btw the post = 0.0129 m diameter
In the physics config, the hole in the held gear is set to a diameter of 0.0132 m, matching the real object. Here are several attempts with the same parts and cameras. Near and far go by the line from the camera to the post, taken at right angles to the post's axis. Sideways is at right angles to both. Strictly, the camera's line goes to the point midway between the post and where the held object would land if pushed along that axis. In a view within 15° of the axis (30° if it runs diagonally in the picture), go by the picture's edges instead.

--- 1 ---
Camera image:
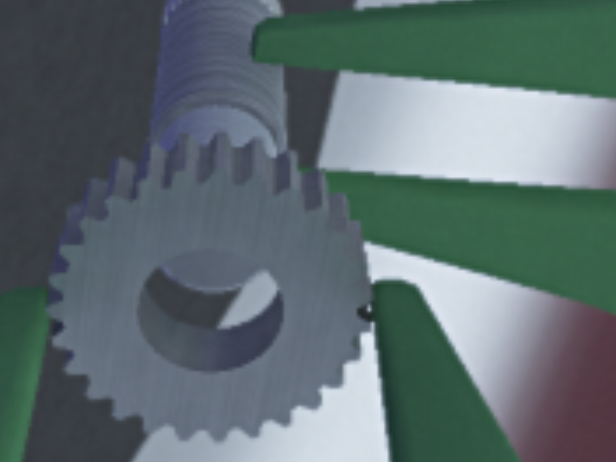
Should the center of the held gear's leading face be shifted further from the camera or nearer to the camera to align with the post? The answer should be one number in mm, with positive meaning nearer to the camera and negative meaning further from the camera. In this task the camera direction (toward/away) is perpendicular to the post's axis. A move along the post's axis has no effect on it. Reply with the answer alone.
-0.1
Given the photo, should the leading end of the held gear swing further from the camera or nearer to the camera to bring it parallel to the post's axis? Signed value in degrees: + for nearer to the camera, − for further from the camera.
0.0
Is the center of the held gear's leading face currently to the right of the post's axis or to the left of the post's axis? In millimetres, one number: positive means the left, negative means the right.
0.0
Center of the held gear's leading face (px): (212, 269)
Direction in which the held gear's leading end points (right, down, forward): [-0.03, -0.42, 0.91]

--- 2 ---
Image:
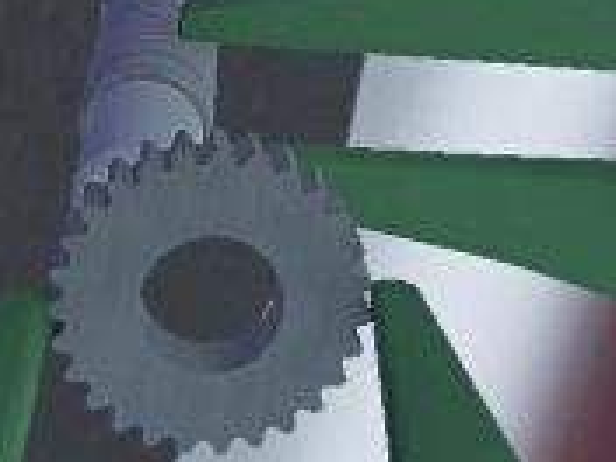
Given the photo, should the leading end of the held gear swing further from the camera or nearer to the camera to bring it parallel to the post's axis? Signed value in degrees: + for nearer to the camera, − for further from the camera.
11.2
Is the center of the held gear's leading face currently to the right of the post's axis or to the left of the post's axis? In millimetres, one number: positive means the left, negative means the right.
-7.9
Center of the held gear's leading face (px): (208, 277)
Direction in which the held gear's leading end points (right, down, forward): [-0.11, -0.23, 0.97]

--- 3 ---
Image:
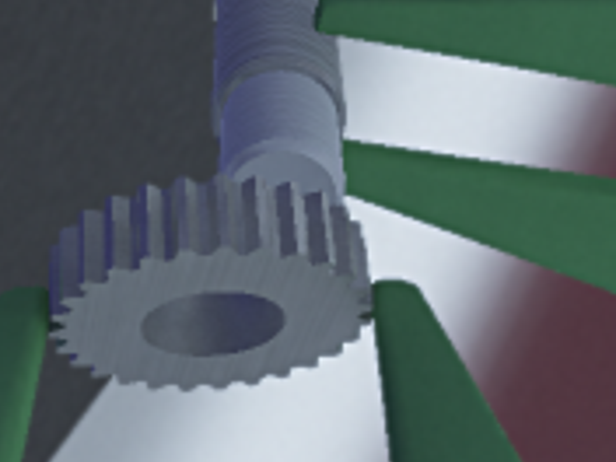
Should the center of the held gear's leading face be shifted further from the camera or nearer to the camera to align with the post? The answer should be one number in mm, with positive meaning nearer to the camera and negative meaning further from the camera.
-0.6
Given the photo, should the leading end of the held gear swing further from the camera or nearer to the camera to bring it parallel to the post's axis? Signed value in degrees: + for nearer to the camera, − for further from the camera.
-30.0
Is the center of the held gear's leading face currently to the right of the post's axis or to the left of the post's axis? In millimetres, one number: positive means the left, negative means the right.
7.1
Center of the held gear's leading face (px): (208, 256)
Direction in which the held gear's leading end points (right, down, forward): [-0.10, -0.82, 0.57]

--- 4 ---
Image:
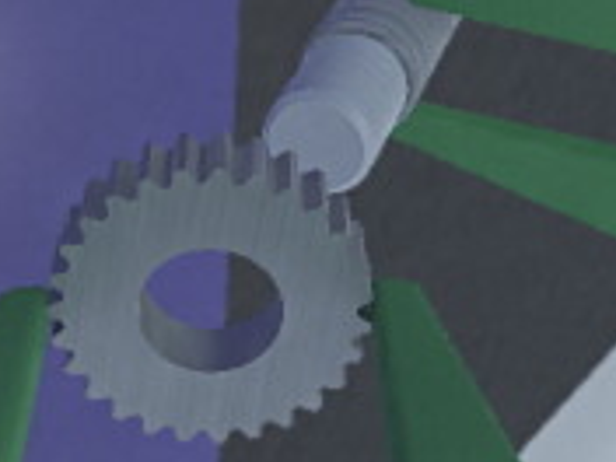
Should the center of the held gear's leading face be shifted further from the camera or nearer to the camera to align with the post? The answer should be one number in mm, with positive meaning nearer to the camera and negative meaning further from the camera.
-0.2
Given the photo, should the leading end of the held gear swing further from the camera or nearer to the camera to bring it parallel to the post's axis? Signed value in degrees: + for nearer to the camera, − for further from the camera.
9.1
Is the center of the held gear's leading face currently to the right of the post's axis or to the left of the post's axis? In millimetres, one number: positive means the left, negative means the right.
2.1
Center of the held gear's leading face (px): (212, 269)
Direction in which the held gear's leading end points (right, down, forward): [-0.03, -0.42, 0.91]

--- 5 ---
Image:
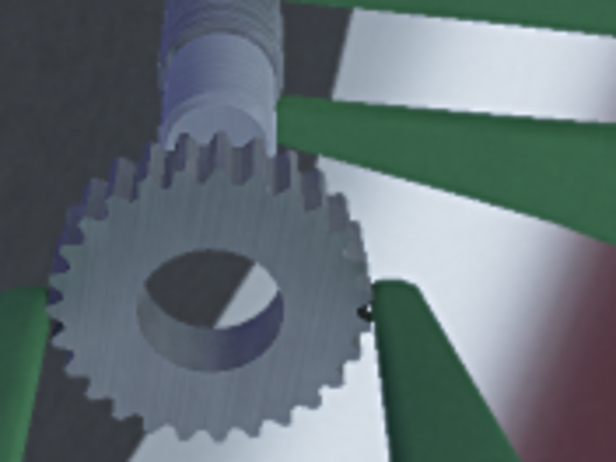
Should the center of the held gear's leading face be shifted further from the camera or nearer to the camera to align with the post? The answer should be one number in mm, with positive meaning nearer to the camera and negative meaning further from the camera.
0.0
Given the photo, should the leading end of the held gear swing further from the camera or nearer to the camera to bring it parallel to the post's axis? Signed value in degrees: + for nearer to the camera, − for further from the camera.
-0.1
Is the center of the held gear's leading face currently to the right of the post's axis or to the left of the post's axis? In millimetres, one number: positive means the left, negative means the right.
0.0
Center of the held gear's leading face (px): (212, 269)
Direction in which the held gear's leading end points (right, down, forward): [-0.04, -0.43, 0.90]

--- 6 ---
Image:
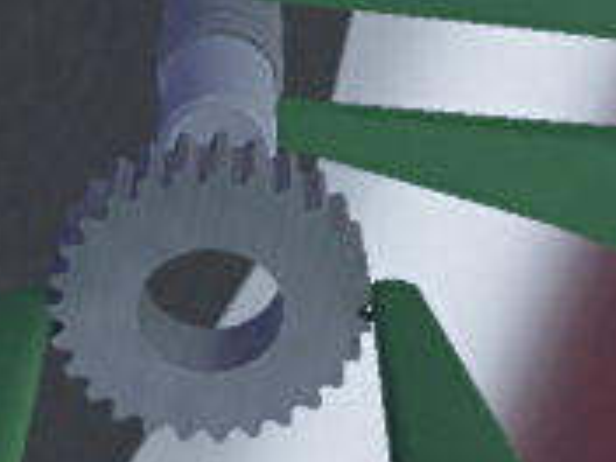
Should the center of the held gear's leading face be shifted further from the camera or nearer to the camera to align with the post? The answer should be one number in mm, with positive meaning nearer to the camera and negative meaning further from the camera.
0.1
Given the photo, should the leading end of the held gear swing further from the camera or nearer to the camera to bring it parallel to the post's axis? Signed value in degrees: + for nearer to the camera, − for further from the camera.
0.0
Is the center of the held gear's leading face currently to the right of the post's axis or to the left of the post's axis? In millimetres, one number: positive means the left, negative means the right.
0.0
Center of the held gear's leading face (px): (211, 269)
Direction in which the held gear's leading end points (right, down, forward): [-0.04, -0.42, 0.91]
